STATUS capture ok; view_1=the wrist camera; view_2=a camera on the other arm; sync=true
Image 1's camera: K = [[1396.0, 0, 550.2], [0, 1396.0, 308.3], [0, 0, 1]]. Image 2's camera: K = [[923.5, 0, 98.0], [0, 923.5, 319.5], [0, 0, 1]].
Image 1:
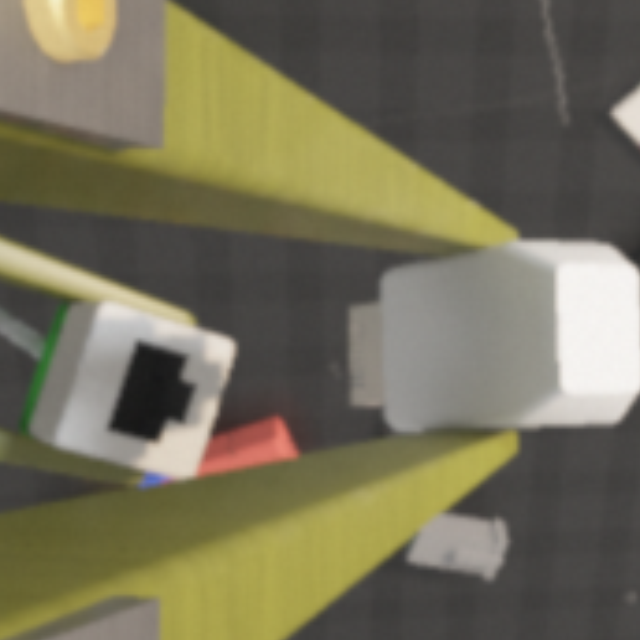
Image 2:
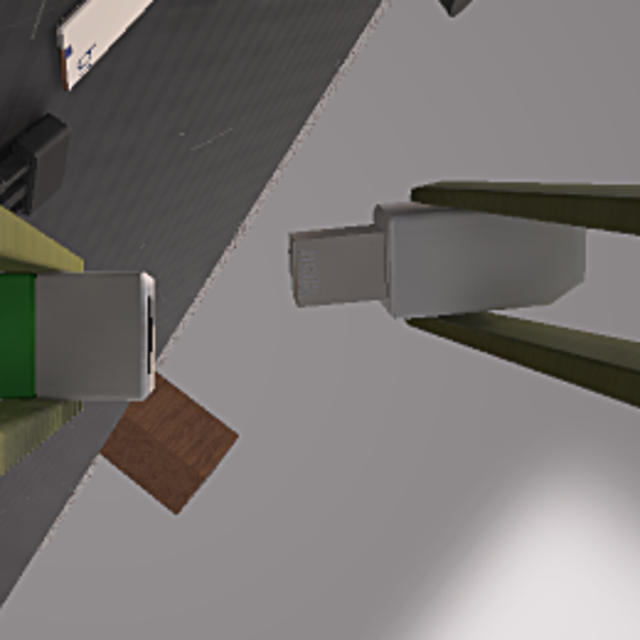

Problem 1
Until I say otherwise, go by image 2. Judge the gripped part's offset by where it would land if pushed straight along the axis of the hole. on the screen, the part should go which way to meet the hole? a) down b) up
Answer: a
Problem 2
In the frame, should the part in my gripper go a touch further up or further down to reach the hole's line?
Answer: down
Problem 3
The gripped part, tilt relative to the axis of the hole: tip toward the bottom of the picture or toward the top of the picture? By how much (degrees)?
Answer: down, 5°
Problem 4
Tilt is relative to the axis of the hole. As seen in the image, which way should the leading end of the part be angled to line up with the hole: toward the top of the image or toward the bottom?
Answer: top
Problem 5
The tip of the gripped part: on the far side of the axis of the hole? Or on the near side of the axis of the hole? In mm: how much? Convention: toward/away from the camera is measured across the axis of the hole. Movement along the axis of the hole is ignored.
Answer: far side, 18.5 mm
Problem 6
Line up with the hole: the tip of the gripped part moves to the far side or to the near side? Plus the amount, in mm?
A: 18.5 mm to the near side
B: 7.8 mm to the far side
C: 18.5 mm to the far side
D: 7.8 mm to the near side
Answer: A
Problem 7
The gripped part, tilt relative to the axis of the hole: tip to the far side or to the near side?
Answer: near side
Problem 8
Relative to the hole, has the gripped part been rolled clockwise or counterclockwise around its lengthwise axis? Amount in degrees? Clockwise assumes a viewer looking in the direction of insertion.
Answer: counterclockwise, 18°
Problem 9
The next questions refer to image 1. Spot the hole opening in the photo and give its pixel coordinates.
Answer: x=148, y=392
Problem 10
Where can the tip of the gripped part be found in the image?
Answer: x=374, y=356
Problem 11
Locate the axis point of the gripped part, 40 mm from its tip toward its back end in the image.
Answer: x=563, y=333
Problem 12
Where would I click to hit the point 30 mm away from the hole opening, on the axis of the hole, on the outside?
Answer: x=223, y=405
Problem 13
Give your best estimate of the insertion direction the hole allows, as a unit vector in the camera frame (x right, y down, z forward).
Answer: [-0.52, 0.00, 0.85]
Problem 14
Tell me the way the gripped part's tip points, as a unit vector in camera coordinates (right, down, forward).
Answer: [-0.56, 0.09, 0.82]
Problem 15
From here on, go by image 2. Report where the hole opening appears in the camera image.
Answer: x=149, y=335
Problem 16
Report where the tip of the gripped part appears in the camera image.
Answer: x=292, y=270
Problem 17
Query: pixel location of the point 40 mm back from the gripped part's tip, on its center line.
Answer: x=535, y=246
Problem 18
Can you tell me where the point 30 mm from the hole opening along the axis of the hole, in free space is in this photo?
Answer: x=348, y=335
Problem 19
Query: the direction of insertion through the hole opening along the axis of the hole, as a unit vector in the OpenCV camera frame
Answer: [-0.99, 0.00, 0.13]
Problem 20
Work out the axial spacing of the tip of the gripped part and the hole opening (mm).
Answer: 23.2 mm
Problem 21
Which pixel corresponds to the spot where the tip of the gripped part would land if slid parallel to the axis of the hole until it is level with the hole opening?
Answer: x=157, y=270
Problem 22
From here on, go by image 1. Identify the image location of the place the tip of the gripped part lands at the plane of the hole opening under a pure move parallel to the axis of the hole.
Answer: x=303, y=352
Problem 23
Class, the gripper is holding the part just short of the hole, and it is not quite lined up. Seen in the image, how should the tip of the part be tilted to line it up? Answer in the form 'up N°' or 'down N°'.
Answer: up 5°
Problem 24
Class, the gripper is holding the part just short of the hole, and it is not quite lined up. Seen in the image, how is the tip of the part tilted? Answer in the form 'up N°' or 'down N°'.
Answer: down 5°
